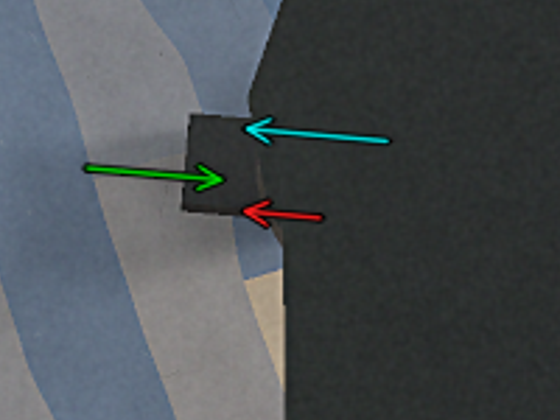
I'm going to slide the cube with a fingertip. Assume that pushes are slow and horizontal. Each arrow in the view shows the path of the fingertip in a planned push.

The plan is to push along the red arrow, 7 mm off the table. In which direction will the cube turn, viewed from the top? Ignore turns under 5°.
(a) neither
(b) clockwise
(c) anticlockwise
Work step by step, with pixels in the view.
The push goes from (320, 218) to (245, 211).
In the view, it goes mostly left.
The center of mass is at (228, 167).
The push's line passes below the center of mass.
Pushing left, below the center of mass, turns it clockwise.
Answer: b
